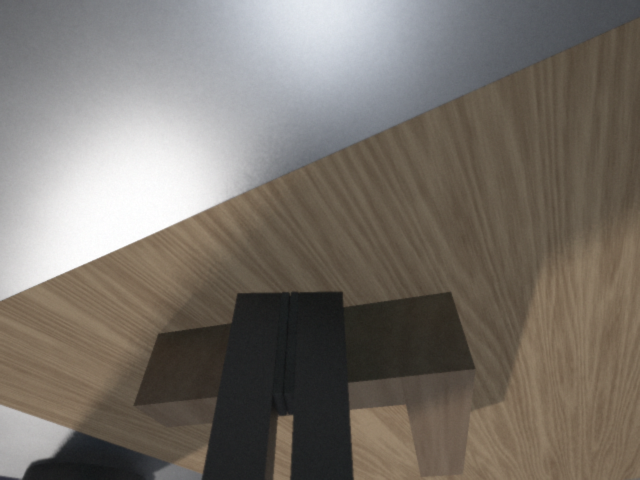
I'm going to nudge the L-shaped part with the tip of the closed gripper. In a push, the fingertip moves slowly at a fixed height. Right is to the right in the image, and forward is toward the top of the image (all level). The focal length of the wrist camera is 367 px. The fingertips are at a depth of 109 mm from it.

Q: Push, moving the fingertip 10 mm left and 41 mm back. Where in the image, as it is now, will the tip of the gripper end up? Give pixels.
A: [270, 367]

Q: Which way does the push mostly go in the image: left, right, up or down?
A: down

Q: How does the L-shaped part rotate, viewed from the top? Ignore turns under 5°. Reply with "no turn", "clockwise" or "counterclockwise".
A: counterclockwise
